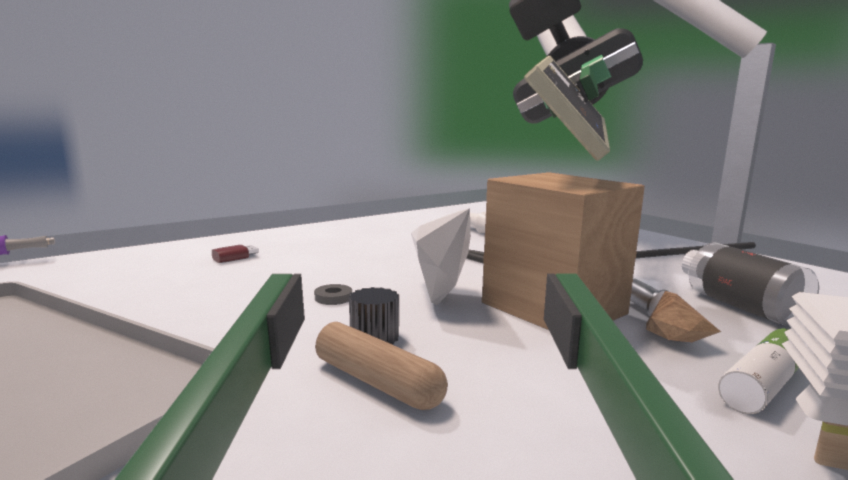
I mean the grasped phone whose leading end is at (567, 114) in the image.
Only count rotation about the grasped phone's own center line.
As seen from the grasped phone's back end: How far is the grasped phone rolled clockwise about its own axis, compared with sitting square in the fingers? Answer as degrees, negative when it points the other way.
15

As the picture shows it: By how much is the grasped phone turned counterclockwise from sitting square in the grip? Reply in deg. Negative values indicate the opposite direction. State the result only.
15

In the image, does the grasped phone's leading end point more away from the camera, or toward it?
Toward
